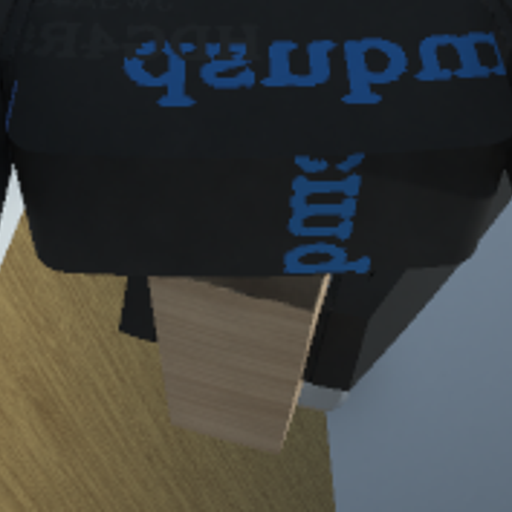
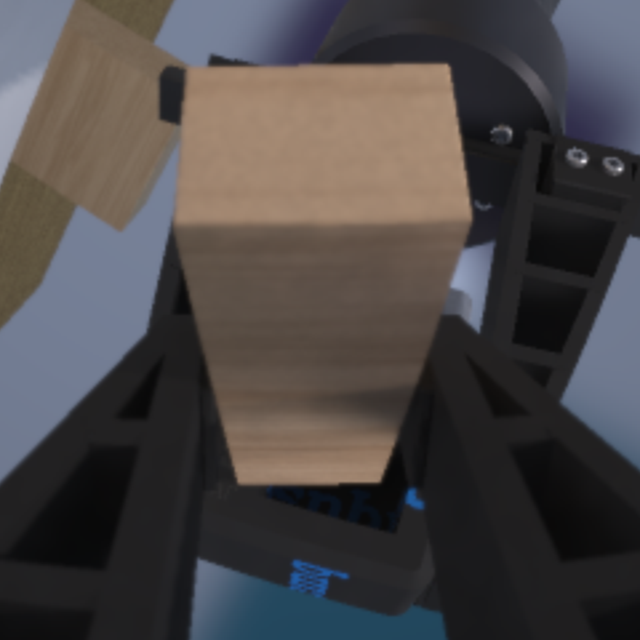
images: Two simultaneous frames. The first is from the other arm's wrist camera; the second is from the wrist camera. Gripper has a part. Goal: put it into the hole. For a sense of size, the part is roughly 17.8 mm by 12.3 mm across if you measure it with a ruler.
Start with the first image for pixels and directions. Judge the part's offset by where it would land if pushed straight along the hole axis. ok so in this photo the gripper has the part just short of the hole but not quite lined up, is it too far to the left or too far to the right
too far to the left

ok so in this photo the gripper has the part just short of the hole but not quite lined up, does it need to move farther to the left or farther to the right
farther to the right

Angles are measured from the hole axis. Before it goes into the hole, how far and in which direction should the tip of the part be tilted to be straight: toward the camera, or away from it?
7° away from the camera

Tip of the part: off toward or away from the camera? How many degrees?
Toward, 7°

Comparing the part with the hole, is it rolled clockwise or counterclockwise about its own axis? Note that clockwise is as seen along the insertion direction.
counterclockwise

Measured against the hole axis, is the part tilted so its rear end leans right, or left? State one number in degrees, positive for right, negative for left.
-1
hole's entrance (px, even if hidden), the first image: [300, 198]
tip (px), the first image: [247, 242]
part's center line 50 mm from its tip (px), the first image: [238, 378]
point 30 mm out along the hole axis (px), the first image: [284, 330]
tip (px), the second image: [308, 439]
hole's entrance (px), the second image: [341, 471]
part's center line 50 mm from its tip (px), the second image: [316, 267]
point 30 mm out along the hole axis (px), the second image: [362, 376]
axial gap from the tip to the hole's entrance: 8 mm
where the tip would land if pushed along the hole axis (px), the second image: [306, 461]
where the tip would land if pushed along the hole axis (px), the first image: [249, 200]
